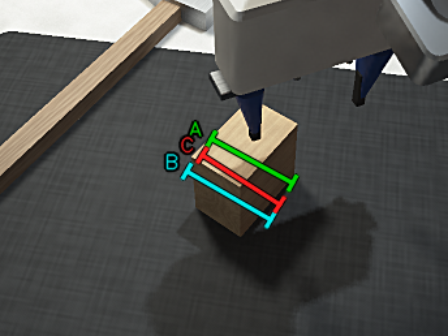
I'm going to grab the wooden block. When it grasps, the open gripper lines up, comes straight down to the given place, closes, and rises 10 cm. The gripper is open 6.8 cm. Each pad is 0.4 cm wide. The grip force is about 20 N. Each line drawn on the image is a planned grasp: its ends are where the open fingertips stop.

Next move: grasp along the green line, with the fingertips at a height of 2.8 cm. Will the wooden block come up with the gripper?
Yes.
